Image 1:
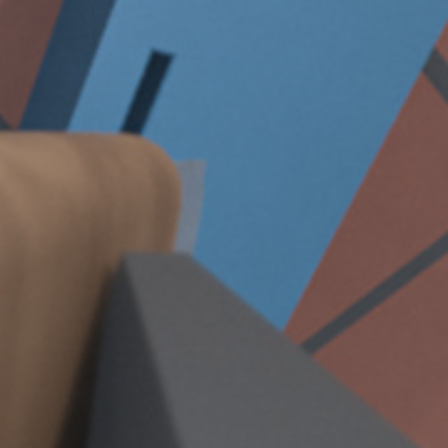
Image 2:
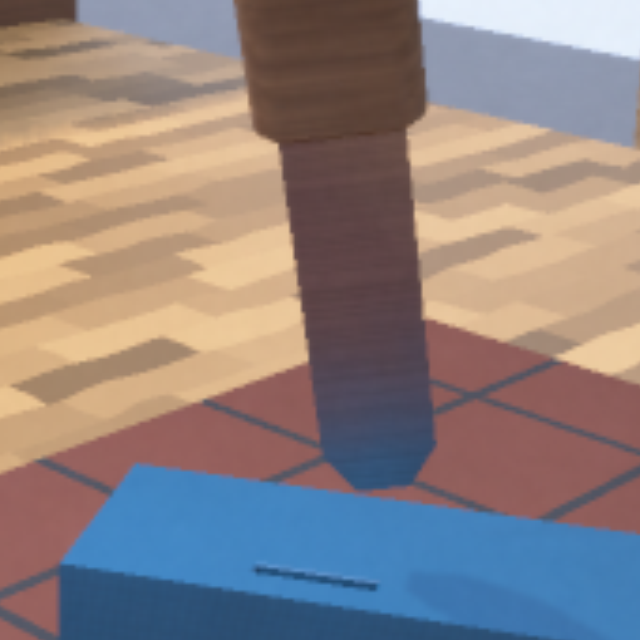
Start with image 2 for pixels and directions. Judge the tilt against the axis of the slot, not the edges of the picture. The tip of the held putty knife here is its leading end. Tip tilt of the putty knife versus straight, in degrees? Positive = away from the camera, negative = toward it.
+22°
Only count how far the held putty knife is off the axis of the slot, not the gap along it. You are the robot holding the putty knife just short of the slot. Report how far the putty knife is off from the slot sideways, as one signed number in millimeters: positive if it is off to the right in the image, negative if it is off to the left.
+9.1 mm
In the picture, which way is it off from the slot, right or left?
right
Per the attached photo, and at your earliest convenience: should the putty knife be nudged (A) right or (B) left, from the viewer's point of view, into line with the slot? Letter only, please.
B
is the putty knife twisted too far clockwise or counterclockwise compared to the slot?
counterclockwise
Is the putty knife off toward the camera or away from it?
away
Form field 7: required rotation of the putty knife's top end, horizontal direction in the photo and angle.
Right, 8°
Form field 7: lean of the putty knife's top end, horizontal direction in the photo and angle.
Left, 8°
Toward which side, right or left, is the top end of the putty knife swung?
left
